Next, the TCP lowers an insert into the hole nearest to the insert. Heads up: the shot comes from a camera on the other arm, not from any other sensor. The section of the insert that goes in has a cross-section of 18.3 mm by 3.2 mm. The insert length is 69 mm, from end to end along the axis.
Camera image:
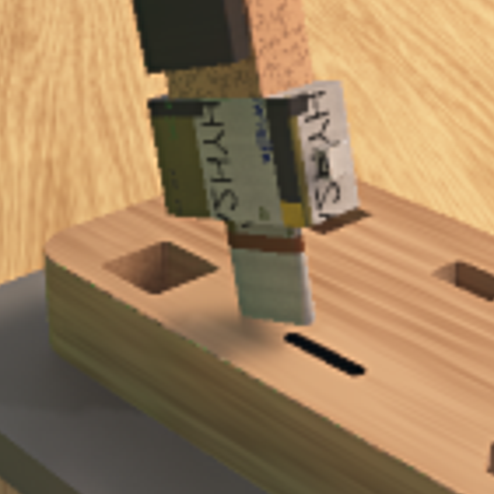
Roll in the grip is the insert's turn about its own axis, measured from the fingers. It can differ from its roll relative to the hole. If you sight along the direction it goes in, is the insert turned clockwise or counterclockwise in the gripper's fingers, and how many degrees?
Clockwise, 28.7 degrees
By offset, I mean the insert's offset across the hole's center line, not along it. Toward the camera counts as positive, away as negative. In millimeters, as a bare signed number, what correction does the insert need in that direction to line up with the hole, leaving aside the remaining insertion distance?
8.4
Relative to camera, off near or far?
Far
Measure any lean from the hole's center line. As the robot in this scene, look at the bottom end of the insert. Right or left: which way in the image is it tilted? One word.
right
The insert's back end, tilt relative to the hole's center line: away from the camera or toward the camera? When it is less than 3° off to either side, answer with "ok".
away
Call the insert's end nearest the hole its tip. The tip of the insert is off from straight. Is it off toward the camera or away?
toward
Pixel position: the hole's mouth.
[323, 353]
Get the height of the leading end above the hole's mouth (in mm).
2.3 mm
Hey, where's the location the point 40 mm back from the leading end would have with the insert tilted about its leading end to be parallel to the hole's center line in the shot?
[282, 115]
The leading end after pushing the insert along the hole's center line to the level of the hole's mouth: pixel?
[277, 329]
